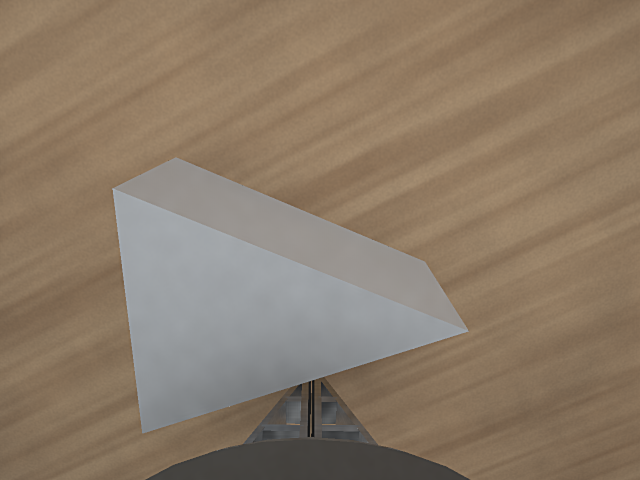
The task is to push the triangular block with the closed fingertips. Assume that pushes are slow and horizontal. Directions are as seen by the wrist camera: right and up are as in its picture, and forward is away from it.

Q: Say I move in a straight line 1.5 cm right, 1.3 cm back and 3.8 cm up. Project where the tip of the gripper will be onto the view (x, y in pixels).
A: [369, 251]

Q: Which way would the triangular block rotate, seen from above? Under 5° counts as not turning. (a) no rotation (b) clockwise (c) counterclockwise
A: c

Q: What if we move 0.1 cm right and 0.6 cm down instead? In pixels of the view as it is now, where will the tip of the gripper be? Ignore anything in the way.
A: [313, 403]
